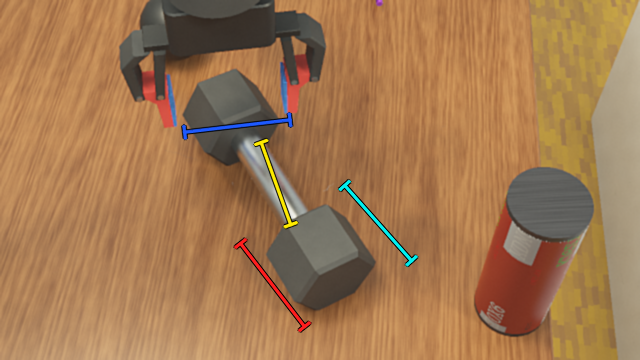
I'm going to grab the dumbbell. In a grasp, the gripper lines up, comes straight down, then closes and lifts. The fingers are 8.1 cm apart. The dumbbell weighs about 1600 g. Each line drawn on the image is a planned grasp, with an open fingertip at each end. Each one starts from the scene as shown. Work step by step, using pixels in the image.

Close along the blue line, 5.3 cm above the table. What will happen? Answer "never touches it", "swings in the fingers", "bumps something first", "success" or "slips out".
Open fingertips: [184, 132] and [290, 119]
Way in: clear.
The fingers overlap it by 0.5 cm from their tips.
They meet a corner or a slope.
That's too steep for friction to hold.
Answer: slips out

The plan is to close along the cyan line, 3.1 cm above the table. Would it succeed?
Open fingertips: [344, 185] and [411, 260]
Way in: clear.
Between the pads: nothing. They close 0.7 cm to the side of it.
Answer: No
